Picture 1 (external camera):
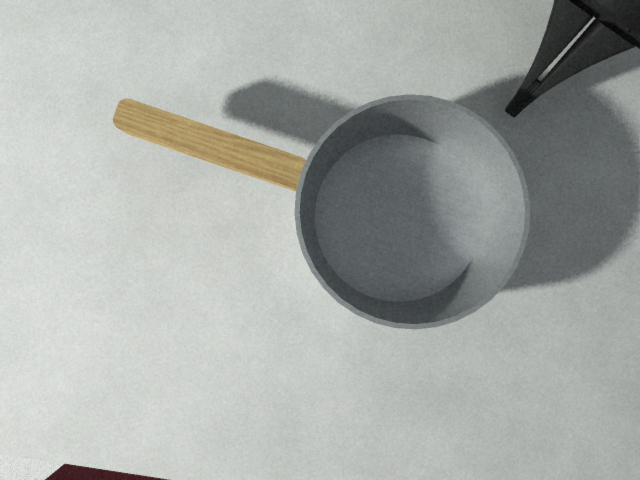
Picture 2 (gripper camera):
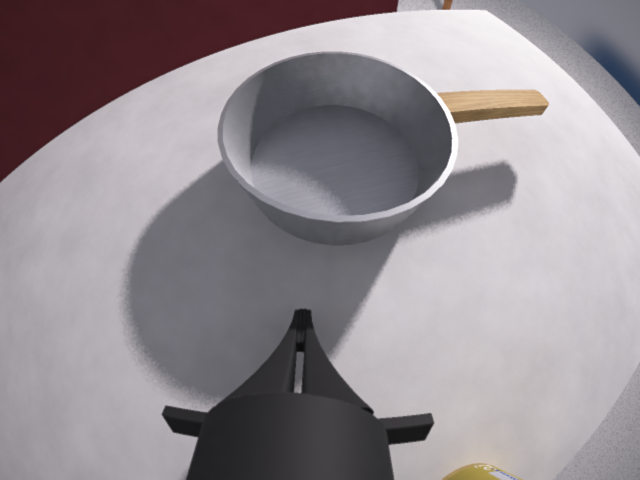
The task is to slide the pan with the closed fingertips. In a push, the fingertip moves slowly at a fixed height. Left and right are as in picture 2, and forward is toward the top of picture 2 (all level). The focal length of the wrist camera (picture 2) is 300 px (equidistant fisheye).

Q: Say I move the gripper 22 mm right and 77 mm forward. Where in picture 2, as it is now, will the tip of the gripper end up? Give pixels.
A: (336, 201)

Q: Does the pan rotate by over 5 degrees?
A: No
